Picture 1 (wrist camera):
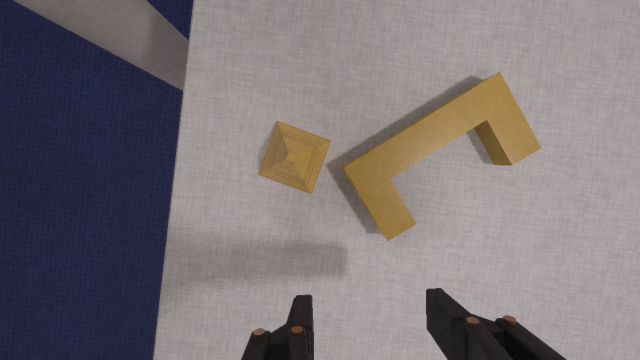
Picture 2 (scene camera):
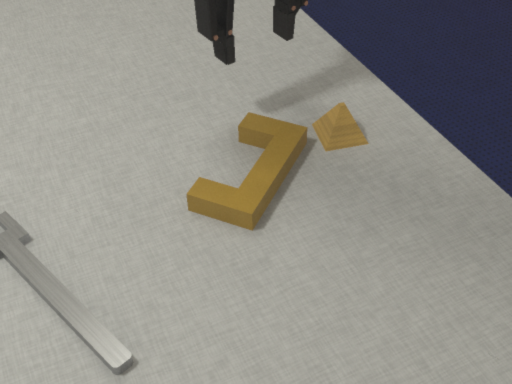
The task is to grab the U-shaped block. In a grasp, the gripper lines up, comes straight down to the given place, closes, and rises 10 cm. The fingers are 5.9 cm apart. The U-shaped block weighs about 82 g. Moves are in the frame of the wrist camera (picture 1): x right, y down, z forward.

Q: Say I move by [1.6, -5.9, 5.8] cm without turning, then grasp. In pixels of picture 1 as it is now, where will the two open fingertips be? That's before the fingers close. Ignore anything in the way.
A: [337, 194] and [418, 191]

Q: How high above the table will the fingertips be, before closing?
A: 1.0 cm

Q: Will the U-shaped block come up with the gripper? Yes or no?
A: Yes
